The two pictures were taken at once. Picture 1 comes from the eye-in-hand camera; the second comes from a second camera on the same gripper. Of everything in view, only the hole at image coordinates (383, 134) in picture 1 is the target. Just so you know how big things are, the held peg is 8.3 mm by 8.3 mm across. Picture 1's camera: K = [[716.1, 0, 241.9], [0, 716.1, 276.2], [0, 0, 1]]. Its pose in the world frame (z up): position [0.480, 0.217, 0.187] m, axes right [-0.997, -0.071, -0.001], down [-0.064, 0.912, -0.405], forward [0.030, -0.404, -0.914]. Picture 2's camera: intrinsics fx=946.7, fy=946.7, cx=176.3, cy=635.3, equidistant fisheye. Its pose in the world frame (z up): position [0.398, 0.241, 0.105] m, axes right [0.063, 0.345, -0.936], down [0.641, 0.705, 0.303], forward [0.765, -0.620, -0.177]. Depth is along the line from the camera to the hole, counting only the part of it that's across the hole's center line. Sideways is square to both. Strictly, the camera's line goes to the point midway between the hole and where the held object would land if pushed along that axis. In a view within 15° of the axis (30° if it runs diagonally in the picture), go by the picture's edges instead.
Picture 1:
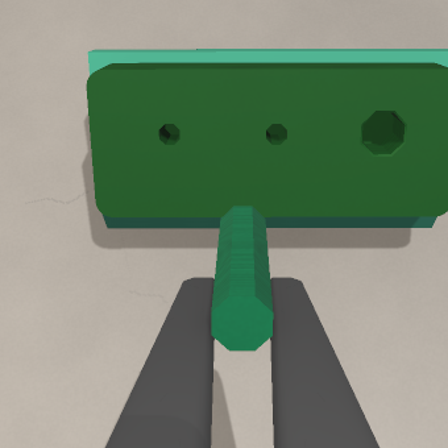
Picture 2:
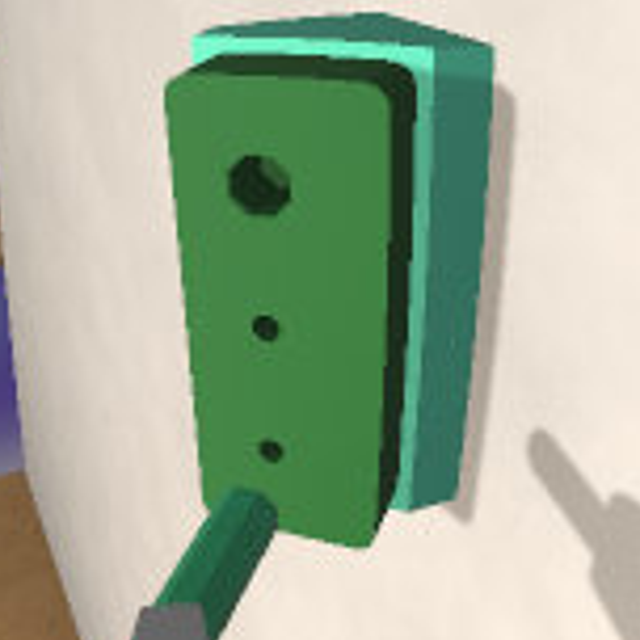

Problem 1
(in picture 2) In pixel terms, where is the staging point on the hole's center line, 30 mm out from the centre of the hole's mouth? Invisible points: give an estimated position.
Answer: (174, 263)
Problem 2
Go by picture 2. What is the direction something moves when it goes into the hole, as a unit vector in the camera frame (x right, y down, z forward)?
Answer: [0.42, -0.68, 0.60]
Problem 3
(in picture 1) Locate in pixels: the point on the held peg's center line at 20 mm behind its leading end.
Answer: (242, 267)
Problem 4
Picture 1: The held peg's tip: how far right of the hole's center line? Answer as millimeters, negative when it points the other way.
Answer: -32.3
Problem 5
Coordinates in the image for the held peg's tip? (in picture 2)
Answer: (248, 512)
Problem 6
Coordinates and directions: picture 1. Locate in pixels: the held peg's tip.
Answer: (242, 227)
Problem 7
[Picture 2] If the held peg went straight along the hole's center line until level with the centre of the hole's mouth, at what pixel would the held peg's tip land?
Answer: (330, 380)
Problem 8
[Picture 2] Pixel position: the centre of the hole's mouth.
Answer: (259, 187)
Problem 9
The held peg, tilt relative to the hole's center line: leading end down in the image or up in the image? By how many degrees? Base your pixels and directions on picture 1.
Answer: 1° up
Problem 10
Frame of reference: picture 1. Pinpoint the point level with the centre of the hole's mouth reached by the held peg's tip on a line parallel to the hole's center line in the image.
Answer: (242, 180)
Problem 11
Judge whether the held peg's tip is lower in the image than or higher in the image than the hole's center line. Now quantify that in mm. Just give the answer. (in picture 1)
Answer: 10.9 mm lower
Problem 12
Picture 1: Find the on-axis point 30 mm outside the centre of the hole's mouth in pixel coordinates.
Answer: (412, 162)
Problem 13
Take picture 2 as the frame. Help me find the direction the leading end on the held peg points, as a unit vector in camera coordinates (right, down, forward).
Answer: [0.39, -0.69, 0.61]
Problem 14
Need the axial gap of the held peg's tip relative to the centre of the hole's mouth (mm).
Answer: 36.6
